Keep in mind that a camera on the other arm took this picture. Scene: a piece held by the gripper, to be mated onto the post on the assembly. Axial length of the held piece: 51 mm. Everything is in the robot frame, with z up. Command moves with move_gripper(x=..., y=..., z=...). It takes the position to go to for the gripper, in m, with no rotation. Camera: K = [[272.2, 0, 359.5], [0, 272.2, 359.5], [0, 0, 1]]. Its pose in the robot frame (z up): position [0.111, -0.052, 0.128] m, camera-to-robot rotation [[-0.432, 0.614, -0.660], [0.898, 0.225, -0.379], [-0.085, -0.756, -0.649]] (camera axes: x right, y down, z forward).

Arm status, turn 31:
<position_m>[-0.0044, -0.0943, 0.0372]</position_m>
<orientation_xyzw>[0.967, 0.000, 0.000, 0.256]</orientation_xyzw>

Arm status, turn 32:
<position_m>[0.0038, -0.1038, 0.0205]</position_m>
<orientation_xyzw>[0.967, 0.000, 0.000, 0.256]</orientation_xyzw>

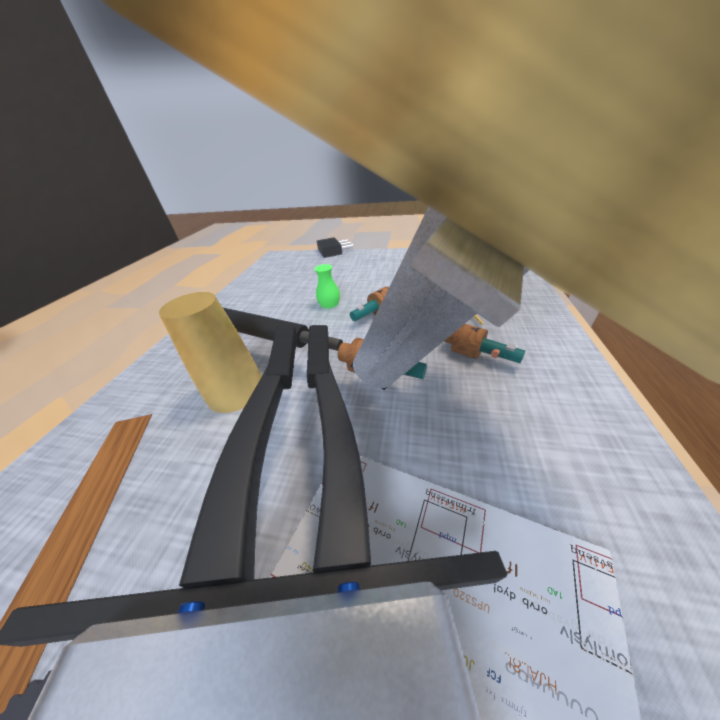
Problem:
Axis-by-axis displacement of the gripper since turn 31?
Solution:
[0.0082, -0.0095, -0.0167]
